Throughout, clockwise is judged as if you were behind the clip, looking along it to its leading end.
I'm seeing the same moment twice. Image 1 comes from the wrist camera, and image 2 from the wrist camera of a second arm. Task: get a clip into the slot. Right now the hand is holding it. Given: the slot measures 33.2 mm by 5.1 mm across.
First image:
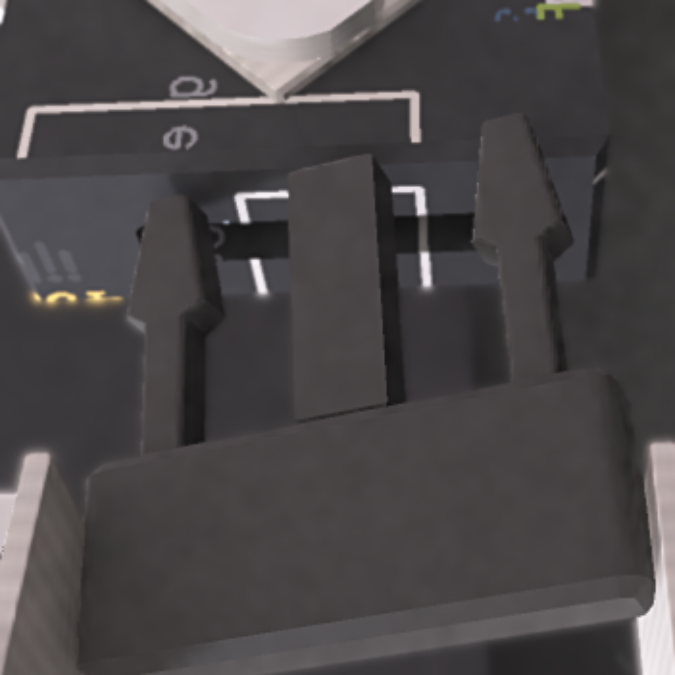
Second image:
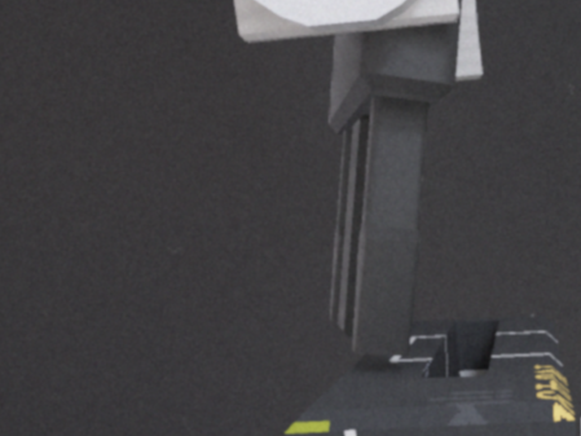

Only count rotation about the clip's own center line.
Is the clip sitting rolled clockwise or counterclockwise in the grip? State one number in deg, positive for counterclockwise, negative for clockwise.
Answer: 15.4
